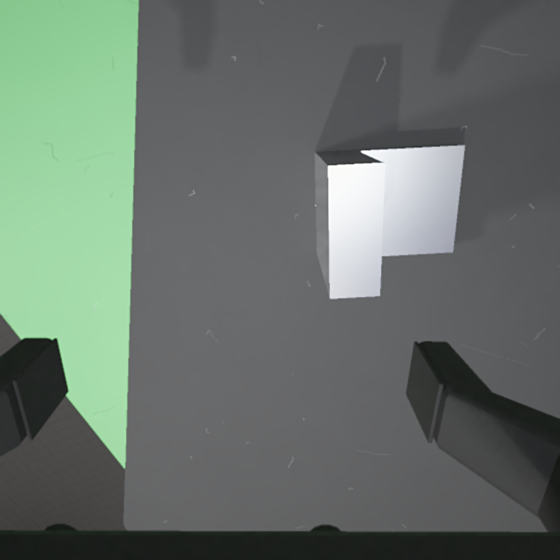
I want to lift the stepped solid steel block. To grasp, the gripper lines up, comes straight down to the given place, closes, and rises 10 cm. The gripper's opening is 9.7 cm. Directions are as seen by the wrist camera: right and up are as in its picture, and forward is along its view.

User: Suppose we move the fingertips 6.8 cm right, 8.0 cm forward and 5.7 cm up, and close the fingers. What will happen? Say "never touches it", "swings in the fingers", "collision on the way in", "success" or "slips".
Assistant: success
